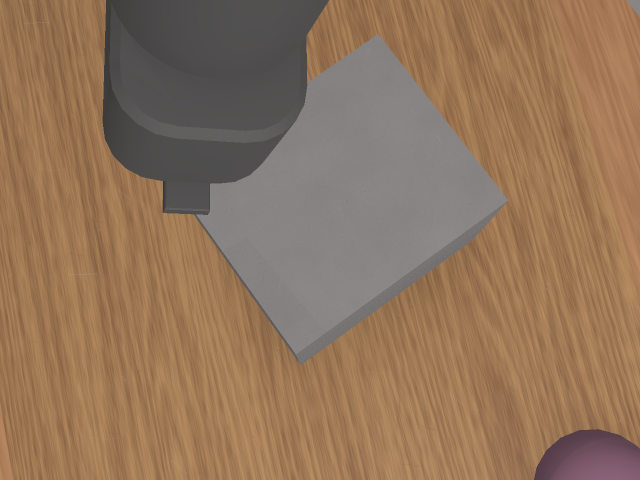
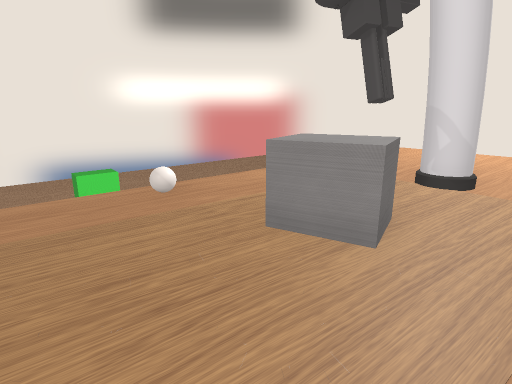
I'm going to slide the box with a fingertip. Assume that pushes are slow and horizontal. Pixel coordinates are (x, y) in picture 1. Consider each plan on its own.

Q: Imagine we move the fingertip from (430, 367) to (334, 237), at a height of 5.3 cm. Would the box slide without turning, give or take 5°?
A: No

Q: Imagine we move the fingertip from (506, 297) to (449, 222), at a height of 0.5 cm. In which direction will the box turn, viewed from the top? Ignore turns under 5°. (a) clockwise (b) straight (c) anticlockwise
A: c

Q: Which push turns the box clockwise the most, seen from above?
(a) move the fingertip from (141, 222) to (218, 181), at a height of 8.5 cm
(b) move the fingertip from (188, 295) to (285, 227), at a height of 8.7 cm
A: (a)

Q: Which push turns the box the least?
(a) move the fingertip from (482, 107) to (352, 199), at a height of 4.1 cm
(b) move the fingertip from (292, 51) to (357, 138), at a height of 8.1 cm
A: (a)

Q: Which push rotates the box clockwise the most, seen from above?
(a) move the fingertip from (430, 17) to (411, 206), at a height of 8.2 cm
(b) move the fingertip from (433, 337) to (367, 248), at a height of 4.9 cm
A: (a)
